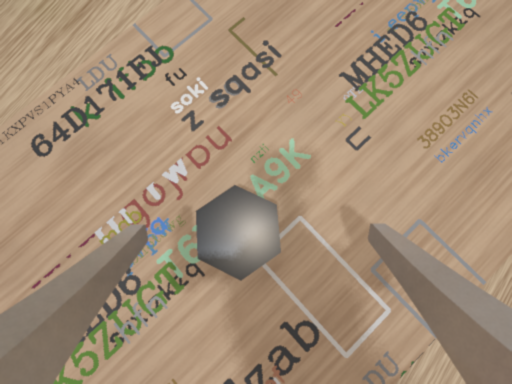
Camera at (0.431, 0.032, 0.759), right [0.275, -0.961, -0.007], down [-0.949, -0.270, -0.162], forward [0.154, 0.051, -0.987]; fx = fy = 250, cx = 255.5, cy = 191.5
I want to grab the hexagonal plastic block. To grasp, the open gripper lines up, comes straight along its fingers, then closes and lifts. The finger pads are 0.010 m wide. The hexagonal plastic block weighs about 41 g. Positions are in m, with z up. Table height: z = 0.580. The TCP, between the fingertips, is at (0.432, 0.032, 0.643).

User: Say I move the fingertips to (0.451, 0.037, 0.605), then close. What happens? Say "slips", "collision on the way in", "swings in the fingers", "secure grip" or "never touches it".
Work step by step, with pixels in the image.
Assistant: Open fingertips: (175, 199) and (340, 198)
Their height above the table: 0.025 m
Way in: clear.
Between the pads: nothing. They close 0.004 m short of it.
Answer: never touches it
